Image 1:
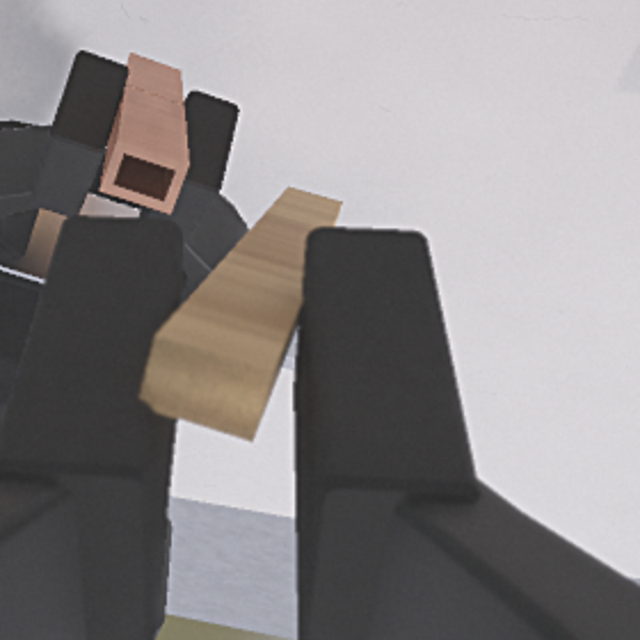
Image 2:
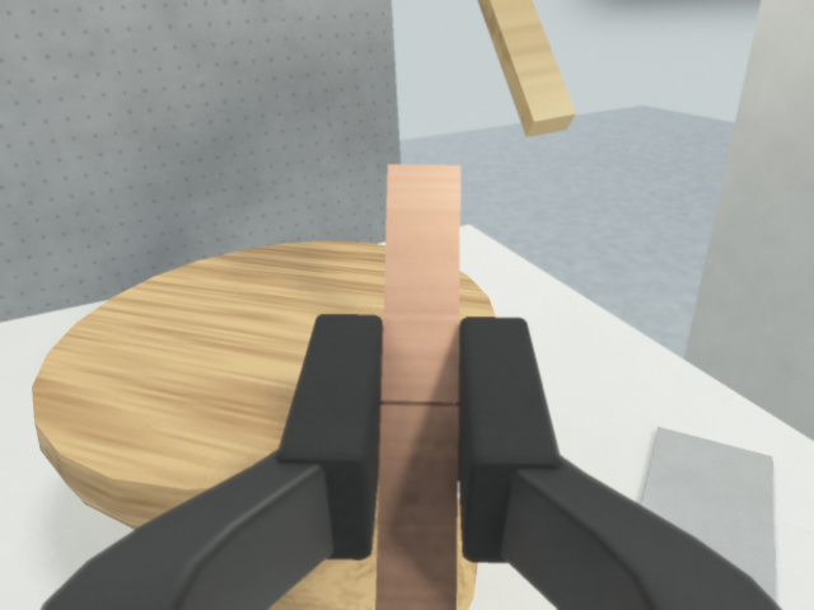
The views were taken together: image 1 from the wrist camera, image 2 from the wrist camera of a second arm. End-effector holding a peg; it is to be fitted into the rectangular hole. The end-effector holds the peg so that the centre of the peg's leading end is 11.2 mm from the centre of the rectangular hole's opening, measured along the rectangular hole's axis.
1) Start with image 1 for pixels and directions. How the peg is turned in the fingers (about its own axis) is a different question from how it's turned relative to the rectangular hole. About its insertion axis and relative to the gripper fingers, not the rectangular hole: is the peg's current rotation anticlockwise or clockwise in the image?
clockwise

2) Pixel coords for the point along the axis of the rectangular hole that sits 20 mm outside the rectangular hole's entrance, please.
(141, 229)

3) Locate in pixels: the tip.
(310, 210)

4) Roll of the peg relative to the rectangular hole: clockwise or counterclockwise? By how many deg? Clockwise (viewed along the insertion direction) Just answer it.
6° counterclockwise

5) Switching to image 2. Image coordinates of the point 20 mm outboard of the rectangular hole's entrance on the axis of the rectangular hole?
(426, 51)

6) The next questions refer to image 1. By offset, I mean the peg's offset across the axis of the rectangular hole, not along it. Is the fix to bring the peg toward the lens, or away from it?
Toward the lens, 5 mm.

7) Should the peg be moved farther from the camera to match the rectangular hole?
No

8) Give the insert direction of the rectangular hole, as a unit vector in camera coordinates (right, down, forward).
[-0.05, -0.35, 0.93]

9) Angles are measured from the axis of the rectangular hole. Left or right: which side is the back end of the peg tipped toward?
Left

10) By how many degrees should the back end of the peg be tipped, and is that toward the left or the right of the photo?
11°, toward the right.

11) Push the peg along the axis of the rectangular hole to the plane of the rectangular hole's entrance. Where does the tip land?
(299, 183)

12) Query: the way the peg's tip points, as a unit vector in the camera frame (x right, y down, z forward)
[0.17, -0.16, 0.97]

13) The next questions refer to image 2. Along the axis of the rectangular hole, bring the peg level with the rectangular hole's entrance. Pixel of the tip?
(551, 192)

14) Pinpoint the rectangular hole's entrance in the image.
(423, 175)

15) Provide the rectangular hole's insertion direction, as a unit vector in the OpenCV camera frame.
[-0.02, 0.99, -0.15]

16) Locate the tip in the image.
(550, 125)

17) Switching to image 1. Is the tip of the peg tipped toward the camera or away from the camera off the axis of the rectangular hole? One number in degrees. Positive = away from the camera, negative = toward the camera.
14

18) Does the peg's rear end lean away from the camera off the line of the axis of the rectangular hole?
No

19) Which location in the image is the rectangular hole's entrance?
(144, 177)

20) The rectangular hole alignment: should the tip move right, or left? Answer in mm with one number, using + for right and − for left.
-21

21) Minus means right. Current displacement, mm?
-21 mm

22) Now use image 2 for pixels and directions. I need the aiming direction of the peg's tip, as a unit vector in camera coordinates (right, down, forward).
[0.26, 0.93, -0.25]

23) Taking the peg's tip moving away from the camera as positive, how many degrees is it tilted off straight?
-4°

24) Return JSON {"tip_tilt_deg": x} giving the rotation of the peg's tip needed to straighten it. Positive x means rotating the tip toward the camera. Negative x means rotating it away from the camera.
{"tip_tilt_deg": -4}
